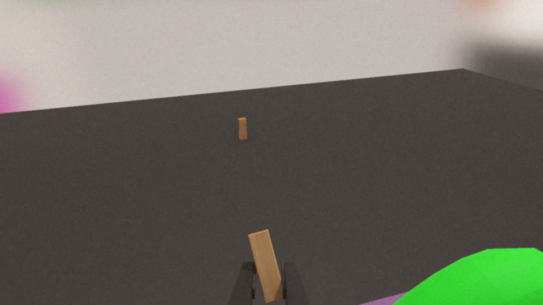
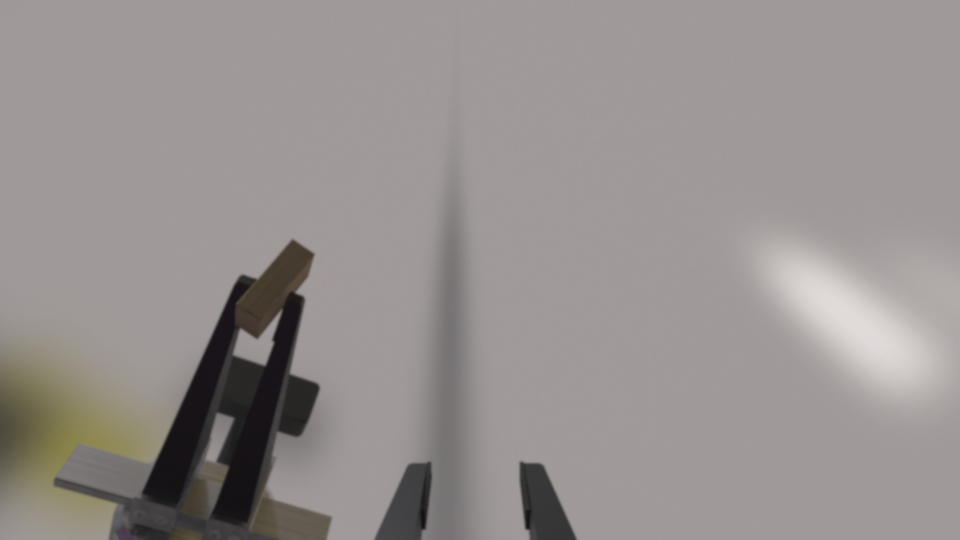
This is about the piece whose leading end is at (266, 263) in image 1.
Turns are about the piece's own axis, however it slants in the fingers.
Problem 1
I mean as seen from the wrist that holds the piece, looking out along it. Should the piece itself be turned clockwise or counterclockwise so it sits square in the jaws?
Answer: clockwise
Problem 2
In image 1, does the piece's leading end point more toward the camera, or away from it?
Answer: away
